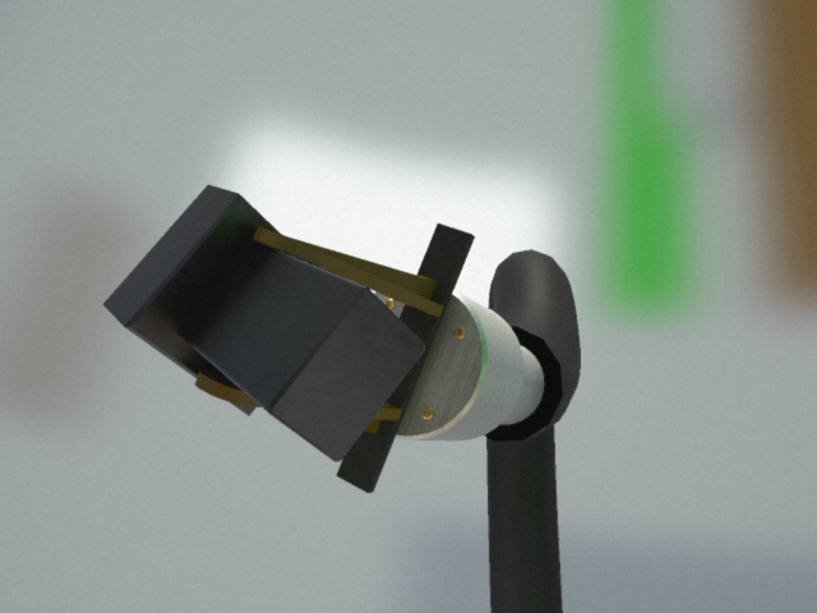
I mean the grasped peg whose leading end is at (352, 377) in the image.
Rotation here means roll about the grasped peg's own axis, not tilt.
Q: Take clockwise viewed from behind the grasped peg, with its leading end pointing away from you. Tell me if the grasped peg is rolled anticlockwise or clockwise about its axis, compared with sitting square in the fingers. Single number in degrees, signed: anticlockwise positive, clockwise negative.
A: 19

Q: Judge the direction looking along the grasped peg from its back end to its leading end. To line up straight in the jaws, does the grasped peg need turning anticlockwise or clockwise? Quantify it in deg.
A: 19 degrees clockwise

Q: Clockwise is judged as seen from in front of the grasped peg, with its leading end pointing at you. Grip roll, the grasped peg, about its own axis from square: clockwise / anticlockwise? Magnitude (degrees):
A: 19 degrees clockwise

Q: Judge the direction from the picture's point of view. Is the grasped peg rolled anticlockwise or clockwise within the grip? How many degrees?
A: 19 degrees clockwise
